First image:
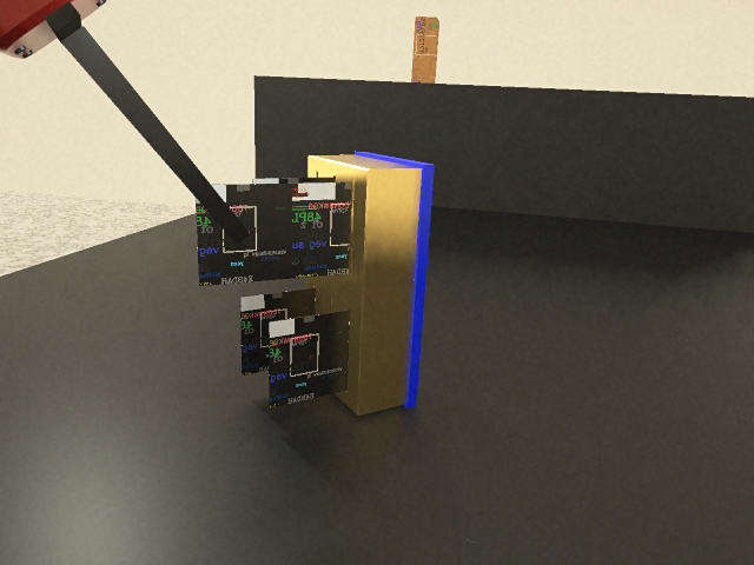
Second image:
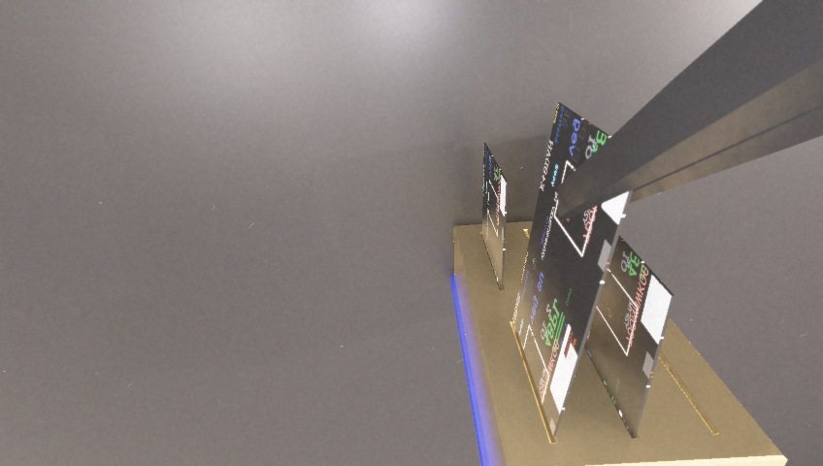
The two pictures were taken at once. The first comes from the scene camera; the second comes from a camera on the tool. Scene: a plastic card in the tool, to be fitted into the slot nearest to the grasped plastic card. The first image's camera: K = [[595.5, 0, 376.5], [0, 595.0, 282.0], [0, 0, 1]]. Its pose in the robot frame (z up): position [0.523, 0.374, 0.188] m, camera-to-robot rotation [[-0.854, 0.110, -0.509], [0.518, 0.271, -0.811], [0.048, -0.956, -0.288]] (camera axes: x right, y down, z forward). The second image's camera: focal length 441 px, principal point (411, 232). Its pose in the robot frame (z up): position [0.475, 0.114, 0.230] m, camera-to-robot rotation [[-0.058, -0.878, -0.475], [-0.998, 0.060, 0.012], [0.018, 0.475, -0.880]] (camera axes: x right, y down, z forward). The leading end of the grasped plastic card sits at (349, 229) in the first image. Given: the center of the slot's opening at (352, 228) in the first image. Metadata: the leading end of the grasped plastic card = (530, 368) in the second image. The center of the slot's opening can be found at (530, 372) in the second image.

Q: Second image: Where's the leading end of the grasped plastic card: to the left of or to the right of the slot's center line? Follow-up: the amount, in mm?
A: right, 0.1 mm
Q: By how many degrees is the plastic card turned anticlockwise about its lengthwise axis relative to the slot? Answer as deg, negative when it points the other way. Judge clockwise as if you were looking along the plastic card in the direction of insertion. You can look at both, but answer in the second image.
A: 0
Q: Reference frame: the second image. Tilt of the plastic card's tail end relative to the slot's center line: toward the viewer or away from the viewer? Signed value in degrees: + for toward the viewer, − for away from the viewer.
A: -2
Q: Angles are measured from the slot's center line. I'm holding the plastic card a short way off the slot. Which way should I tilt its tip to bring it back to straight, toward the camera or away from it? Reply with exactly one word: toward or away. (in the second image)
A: away
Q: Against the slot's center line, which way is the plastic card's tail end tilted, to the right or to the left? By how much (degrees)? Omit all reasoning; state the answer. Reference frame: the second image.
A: right, 6 deg
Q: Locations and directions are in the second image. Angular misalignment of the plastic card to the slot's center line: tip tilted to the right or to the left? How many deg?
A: left, 6 deg
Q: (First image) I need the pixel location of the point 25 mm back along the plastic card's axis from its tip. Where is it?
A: (308, 231)
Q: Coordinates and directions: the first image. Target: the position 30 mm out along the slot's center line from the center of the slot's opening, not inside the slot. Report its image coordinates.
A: (305, 232)
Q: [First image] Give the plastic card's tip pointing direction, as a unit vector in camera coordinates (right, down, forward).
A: [0.91, -0.08, 0.41]
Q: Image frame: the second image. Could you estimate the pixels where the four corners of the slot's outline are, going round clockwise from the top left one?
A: (512, 323), (515, 323), (554, 438), (550, 438)
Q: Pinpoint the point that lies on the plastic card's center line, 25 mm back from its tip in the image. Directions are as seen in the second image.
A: (545, 311)
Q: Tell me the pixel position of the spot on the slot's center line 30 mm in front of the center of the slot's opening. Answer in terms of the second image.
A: (536, 304)
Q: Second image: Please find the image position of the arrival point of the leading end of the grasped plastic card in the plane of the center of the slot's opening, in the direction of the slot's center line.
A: (530, 372)
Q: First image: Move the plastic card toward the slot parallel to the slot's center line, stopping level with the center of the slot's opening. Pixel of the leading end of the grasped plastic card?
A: (352, 228)
